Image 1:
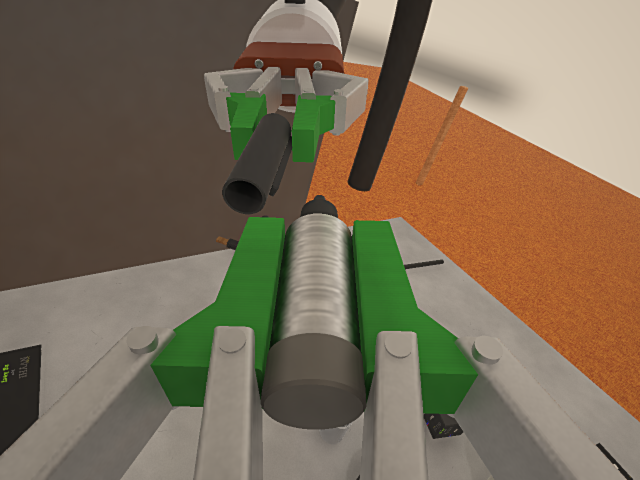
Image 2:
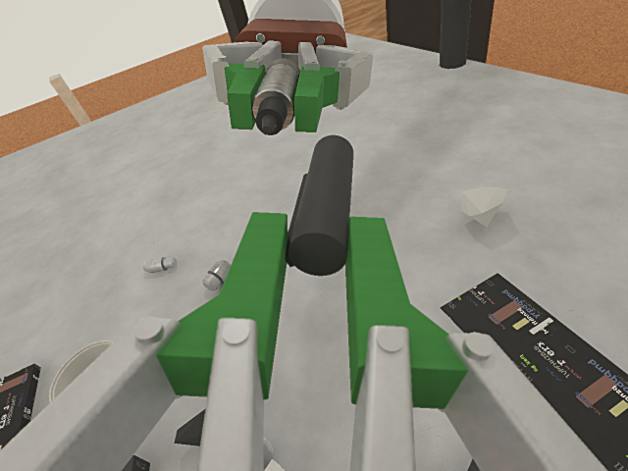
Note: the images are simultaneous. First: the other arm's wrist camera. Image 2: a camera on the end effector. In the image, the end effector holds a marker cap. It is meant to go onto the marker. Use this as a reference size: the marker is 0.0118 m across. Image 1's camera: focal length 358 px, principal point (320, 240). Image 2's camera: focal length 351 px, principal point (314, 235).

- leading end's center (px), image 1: (243, 197)
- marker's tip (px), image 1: (319, 199)
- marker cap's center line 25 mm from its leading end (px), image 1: (260, 160)
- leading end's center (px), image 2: (333, 153)
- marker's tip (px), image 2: (266, 130)
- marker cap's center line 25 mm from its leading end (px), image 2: (327, 191)
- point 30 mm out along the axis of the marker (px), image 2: (252, 172)
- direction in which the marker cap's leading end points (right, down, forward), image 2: [0.12, -0.64, 0.76]
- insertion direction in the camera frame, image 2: [0.04, -0.65, 0.76]
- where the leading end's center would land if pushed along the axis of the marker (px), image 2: (333, 145)
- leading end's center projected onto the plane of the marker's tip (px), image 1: (239, 209)

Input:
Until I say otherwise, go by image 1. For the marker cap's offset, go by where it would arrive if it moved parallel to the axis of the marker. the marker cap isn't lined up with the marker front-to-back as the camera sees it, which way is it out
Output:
back, away from the camera

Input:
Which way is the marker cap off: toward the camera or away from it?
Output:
Away from the camera, 9.2 mm.

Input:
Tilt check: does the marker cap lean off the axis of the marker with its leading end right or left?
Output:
left

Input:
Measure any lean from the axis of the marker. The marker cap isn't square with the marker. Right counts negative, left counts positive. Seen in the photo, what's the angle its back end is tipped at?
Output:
-4°

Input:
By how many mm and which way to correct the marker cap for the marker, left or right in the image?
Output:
23.5 mm right

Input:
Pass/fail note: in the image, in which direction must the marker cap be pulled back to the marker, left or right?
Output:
Right
